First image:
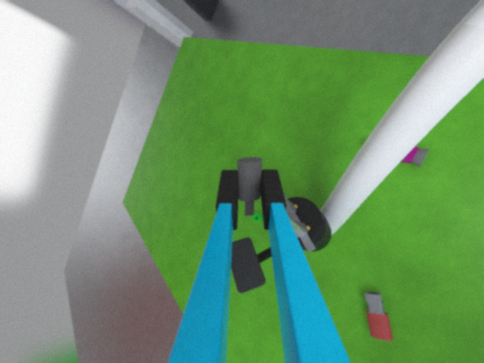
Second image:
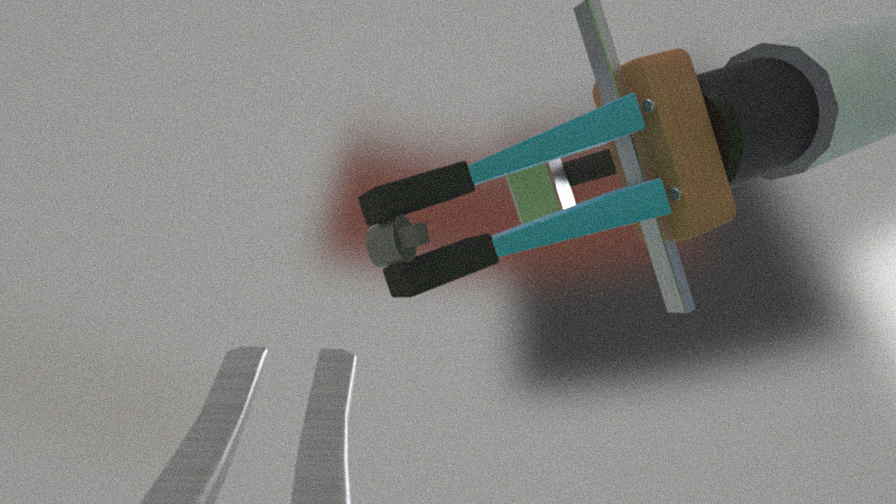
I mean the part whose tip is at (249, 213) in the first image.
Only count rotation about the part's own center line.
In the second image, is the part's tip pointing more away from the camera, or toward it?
Toward
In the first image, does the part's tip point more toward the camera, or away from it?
Away
